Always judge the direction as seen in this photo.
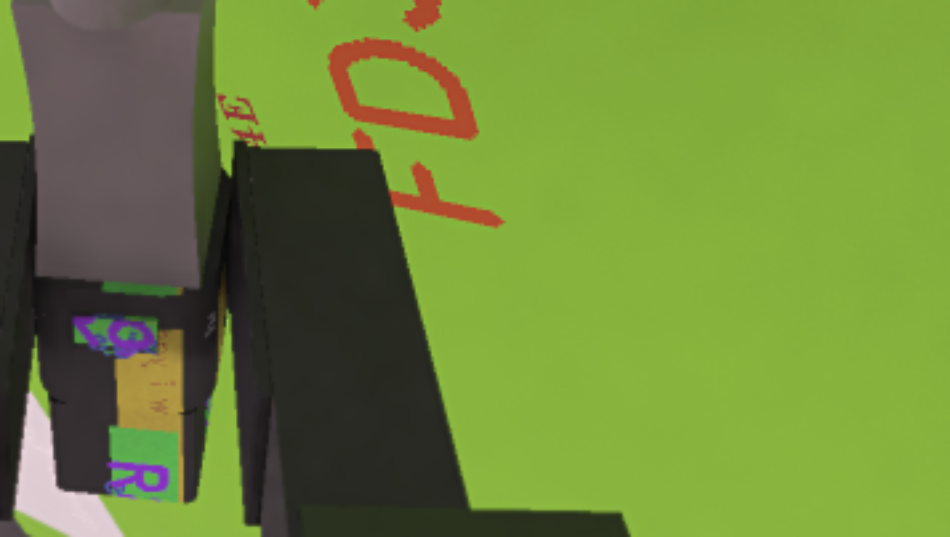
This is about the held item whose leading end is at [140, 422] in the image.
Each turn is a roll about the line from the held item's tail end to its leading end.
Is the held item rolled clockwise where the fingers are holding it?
yes
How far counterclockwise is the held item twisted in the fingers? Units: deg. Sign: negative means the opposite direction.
-8
